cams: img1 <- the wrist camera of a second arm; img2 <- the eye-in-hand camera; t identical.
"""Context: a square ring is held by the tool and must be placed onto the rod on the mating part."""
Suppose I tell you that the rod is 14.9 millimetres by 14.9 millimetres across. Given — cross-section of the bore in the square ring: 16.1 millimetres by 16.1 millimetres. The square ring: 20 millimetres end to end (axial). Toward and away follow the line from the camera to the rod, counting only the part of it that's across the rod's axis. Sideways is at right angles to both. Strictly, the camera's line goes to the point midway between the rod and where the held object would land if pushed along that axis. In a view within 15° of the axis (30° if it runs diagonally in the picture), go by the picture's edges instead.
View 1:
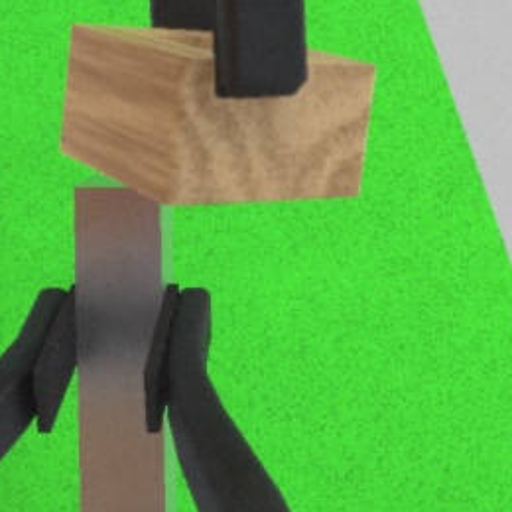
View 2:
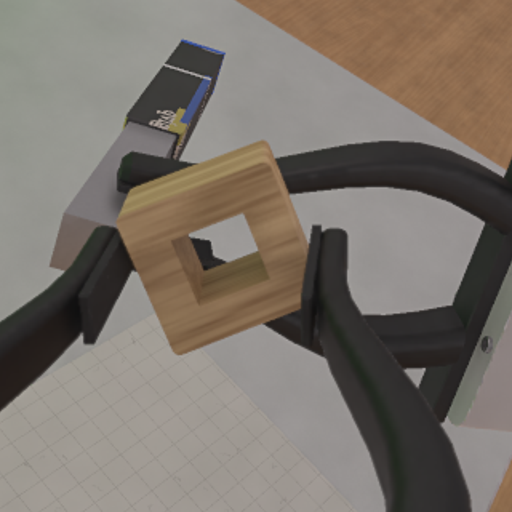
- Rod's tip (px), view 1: (124, 181)
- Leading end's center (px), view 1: (207, 173)
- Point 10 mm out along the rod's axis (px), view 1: (123, 125)
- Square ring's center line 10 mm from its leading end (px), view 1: (214, 108)
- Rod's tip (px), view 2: (87, 248)
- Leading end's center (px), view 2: (224, 228)
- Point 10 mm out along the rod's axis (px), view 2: (75, 268)
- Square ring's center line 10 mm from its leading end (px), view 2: (222, 244)
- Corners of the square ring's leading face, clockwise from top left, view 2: (126, 190), (266, 137), (317, 265), (182, 318)
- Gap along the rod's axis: 5 mm
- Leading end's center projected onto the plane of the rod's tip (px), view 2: (226, 219)
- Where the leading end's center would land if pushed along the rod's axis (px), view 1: (207, 207)

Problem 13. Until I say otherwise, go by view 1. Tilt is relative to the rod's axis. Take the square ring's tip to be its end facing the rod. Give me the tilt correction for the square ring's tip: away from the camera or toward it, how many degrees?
Toward the camera, 5°

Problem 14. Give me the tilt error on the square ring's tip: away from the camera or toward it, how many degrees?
Away from the camera, 5°

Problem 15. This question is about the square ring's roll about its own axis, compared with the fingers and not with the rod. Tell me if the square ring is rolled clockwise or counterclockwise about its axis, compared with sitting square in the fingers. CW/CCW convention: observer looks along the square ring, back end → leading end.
Counterclockwise

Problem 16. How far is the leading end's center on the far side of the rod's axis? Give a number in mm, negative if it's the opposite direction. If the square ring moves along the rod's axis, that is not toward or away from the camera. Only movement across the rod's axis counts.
-32

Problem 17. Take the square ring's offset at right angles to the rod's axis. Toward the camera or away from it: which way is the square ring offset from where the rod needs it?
Toward

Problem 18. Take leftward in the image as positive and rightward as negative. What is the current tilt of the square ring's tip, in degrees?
7°

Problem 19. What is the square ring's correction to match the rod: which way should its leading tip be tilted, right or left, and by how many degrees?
Right, 7 degrees

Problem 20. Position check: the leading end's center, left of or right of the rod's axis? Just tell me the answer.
Right

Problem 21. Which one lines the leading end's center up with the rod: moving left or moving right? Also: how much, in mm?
13 mm left

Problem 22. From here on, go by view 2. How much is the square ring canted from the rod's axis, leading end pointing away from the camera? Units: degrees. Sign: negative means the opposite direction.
8

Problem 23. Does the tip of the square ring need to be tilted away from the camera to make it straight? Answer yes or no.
no
